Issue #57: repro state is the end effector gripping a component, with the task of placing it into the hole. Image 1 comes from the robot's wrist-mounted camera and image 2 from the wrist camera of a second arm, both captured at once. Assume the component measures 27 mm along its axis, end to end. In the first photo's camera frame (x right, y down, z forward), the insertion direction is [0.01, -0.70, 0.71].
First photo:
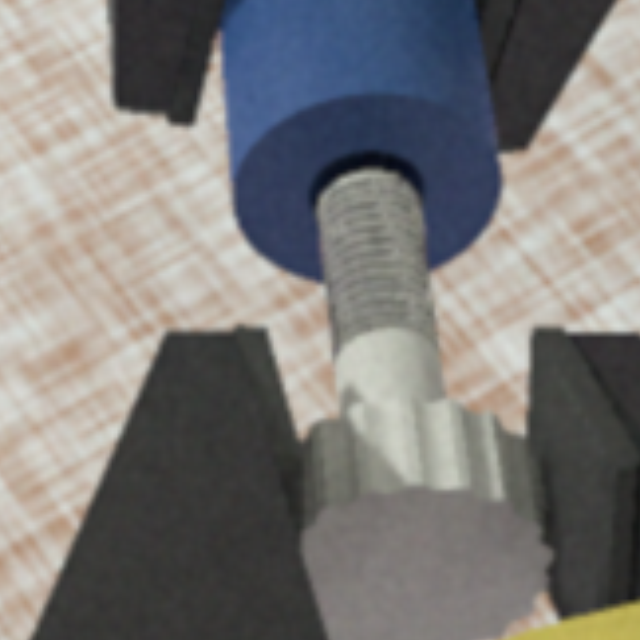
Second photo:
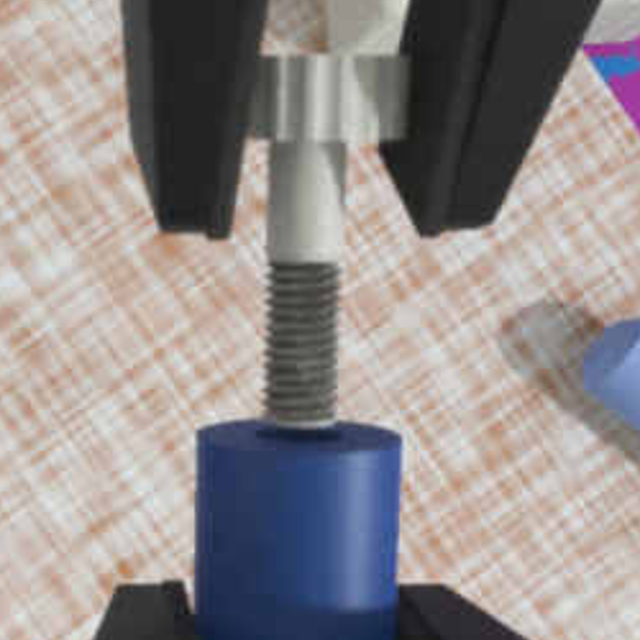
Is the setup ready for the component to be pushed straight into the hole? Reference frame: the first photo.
Yes. It's lined up and straight, so guide it straight in.
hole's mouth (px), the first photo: (366, 193)
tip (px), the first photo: (368, 206)
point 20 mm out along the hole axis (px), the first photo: (398, 453)
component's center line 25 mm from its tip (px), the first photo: (409, 541)
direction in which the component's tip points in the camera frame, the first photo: [0.01, -0.70, 0.71]
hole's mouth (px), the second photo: (298, 435)
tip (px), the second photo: (299, 421)
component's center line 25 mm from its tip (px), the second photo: (309, 87)
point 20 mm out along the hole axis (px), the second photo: (306, 170)
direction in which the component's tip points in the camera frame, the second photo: [0.00, 0.98, 0.21]
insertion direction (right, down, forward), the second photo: [0.00, 0.98, 0.21]
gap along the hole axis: 1.1 mm
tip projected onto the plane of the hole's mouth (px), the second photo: (298, 435)
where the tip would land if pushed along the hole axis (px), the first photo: (366, 193)
